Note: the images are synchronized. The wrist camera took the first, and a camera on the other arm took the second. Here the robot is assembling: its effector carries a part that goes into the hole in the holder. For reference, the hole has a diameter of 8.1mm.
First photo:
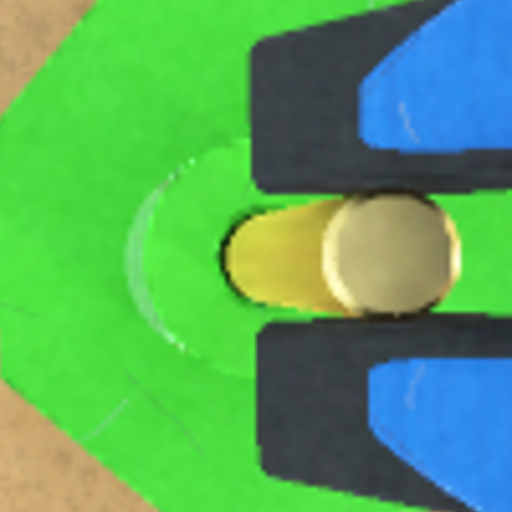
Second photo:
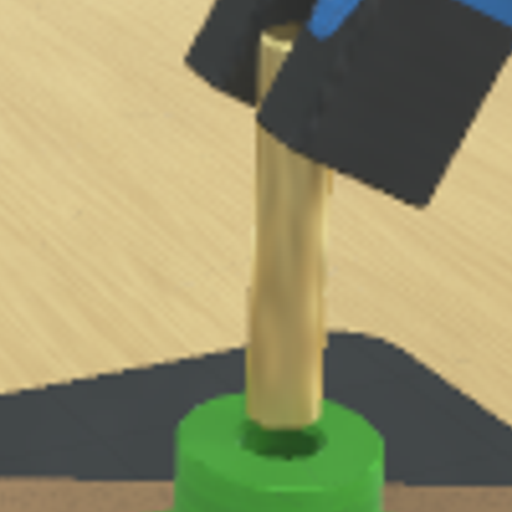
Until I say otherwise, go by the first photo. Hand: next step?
It's lined up and straight, so push it straight in.
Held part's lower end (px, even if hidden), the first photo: [271, 258]
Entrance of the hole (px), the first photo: [266, 258]
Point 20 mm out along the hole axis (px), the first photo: [311, 257]
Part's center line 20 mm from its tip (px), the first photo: [318, 257]
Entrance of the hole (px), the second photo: [280, 437]
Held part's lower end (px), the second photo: [282, 415]
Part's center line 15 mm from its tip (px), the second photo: [288, 279]
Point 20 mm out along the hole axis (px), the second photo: [288, 255]
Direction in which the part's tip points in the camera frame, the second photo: [-0.01, 0.97, 0.24]
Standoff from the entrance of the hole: 2 mm
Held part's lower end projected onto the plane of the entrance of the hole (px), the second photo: [281, 437]
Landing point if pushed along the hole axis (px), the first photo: [267, 258]
